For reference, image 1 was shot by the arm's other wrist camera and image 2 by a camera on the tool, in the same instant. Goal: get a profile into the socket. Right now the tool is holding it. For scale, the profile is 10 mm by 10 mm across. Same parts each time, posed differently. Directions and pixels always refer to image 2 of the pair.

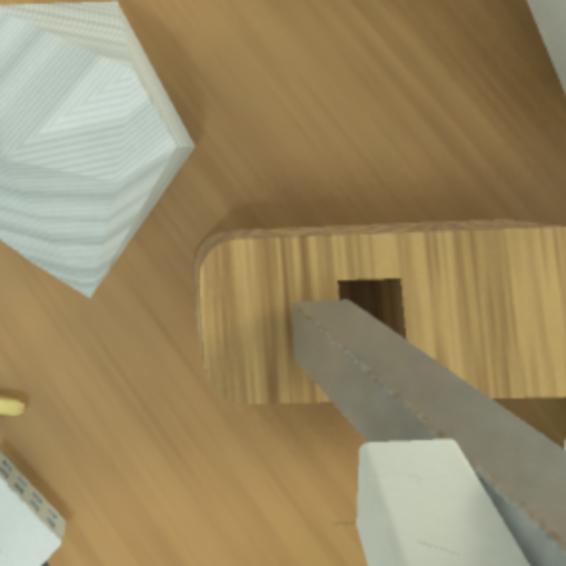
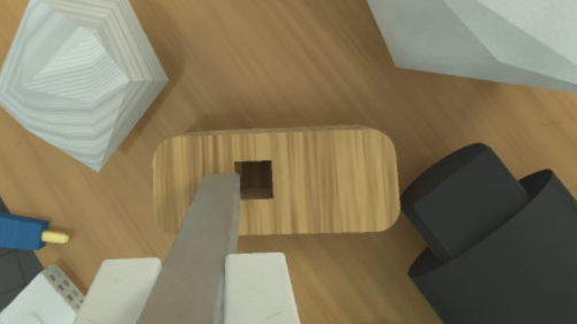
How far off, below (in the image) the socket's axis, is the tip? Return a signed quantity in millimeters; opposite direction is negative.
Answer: 3

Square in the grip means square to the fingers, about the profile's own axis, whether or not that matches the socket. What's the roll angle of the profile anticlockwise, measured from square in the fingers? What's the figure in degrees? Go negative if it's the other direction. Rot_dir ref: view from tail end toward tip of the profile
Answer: 0

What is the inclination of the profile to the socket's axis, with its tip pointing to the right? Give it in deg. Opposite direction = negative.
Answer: -4

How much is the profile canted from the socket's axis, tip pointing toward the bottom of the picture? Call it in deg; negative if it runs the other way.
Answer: -4

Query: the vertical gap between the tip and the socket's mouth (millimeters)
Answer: 2

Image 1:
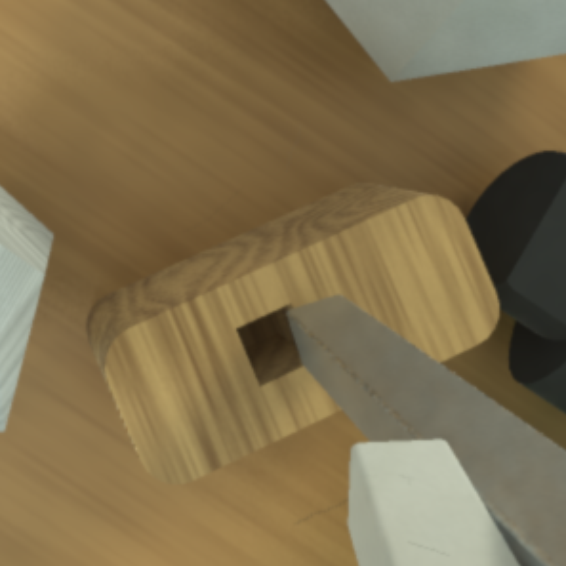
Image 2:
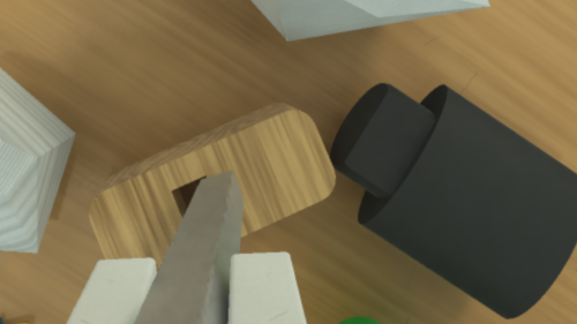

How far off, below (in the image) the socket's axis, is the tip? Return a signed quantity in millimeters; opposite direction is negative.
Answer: -3

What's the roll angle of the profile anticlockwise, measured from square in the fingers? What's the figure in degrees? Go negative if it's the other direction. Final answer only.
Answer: 15

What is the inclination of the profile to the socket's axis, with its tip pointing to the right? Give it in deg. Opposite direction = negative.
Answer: 6

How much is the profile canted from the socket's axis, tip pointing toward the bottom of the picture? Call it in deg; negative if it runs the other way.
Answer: 0

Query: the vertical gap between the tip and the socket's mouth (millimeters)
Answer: 3

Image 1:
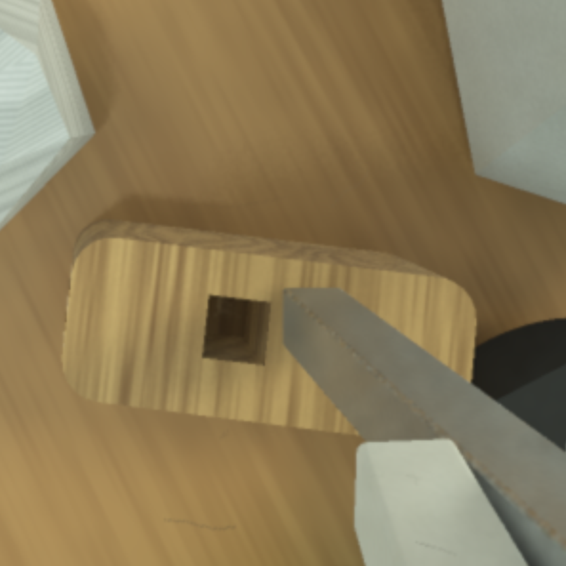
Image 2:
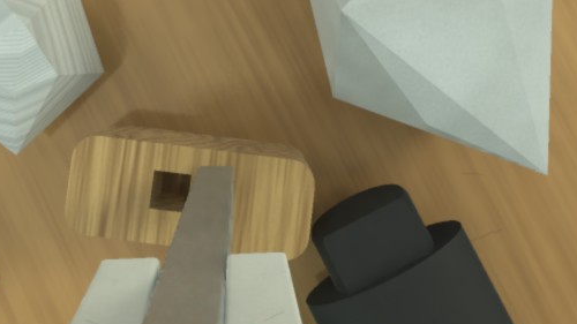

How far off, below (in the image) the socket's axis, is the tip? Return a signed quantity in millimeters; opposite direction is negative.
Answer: -2

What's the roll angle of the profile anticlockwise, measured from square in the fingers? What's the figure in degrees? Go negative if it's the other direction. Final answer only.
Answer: -3

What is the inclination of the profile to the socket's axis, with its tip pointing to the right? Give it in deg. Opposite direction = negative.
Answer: -1

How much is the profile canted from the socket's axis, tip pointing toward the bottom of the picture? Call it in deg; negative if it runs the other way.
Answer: -2

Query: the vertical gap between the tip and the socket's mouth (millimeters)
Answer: 0

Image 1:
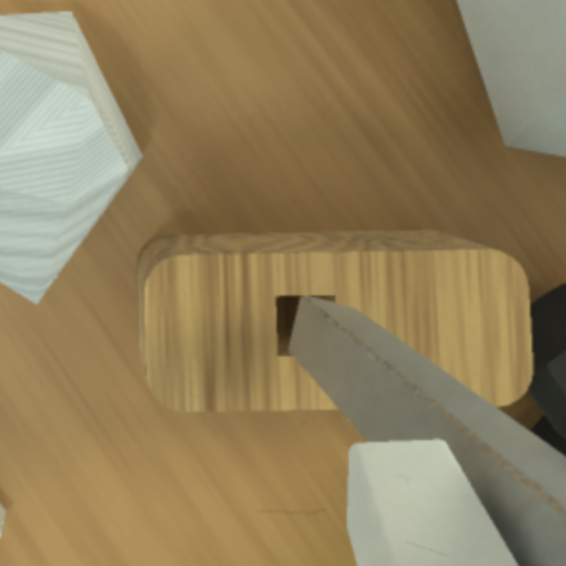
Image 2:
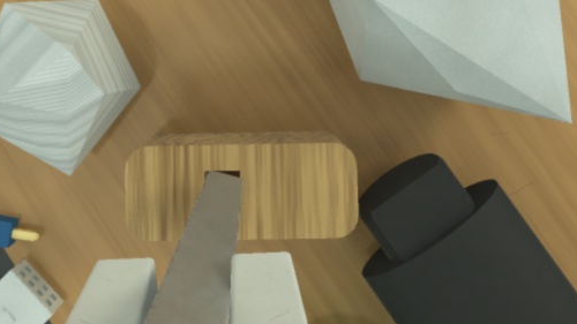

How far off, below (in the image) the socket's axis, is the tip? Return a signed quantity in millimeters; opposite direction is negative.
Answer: -1

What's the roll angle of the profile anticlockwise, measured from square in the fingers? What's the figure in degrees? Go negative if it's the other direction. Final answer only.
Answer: -17

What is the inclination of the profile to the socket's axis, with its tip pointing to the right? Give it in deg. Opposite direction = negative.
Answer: 0

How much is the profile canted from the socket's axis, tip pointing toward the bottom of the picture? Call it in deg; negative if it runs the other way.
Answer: 0

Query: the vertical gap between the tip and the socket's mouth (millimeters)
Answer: 10
